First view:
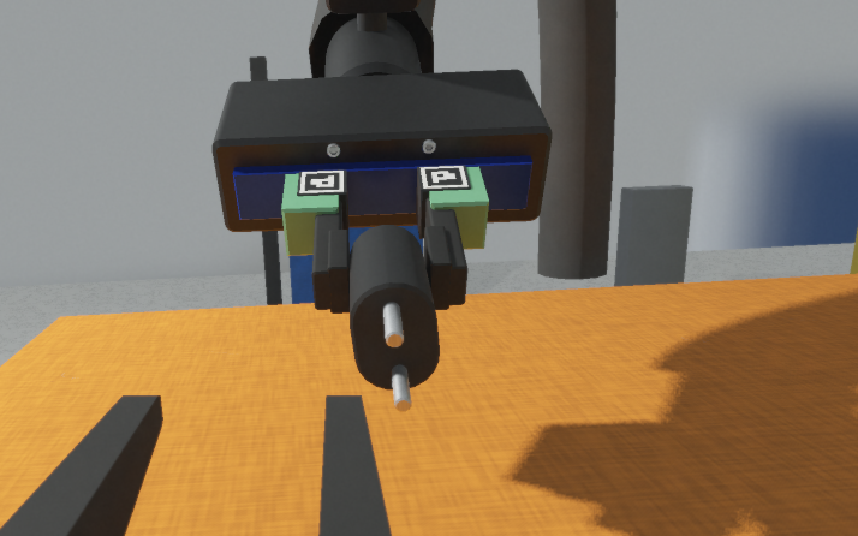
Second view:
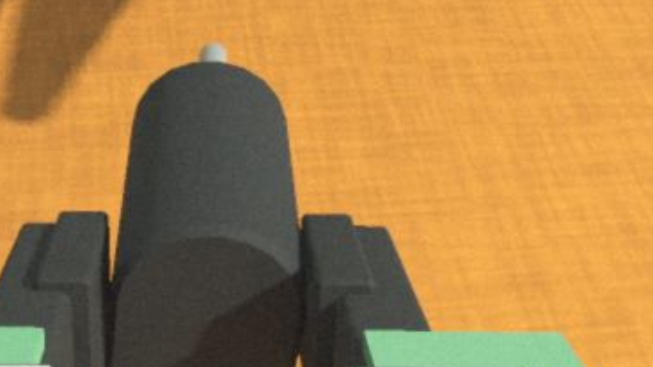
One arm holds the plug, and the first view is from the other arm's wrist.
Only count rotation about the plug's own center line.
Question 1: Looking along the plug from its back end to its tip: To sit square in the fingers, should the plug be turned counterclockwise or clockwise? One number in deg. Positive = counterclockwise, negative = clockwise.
6
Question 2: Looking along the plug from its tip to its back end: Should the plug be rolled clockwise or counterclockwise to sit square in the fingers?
clockwise
